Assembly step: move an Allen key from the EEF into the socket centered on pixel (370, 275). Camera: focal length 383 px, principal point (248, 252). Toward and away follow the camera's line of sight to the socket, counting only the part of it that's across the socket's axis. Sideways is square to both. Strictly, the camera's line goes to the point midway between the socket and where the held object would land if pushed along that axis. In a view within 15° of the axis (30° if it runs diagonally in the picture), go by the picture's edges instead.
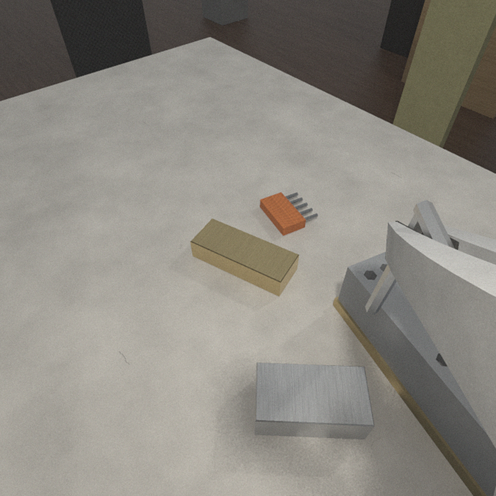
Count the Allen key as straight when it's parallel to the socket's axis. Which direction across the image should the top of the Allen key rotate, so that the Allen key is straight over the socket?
Left
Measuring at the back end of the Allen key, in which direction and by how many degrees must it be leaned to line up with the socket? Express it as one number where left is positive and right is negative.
+3°
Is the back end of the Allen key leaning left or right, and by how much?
Right, 3°
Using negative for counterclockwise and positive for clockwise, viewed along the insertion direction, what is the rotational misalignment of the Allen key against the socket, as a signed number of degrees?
+21°
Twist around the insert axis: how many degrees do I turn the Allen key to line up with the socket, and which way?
21°, counterclockwise
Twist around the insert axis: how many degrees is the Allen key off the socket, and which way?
21°, clockwise
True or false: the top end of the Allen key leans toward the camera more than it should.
True
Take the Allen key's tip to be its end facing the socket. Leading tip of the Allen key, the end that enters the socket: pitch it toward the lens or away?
Toward the lens
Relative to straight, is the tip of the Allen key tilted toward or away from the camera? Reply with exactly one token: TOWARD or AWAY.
AWAY
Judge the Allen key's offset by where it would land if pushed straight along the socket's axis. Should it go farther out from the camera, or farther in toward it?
Farther out from the camera, 25.7 mm.
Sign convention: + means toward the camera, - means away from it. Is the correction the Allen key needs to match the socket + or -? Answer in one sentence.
The correction is -.
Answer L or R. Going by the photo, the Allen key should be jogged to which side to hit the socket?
L
